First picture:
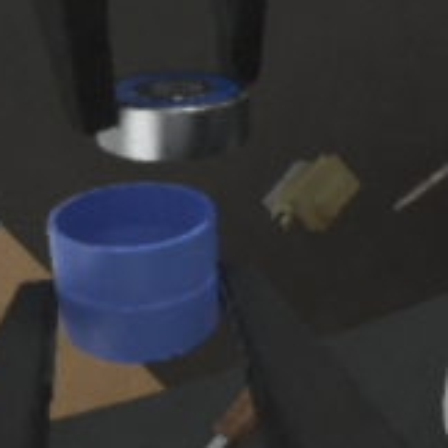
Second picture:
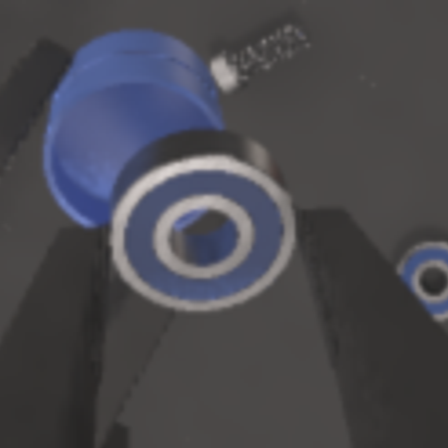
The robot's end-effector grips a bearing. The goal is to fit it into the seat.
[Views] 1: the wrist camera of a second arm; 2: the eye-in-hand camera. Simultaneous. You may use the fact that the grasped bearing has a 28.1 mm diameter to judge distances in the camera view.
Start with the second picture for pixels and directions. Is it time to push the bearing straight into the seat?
No. Shift the bearing 1.0 cm left and 0.2 cm to the near side. Then slide it straight in.
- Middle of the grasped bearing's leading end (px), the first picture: [173, 134]
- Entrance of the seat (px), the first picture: [131, 213]
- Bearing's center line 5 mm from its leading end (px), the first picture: [173, 108]
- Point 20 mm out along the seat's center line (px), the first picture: [122, 109]
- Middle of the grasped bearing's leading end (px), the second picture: [199, 207]
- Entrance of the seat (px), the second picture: [136, 161]
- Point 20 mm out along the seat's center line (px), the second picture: [136, 221]
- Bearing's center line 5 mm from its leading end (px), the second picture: [201, 224]
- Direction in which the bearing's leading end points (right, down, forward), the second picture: [-0.01, -0.35, 0.94]
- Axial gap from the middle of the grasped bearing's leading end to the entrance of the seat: 1.3 cm
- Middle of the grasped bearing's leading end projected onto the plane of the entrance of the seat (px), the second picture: [194, 168]
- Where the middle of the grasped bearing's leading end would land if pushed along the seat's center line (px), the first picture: [178, 201]
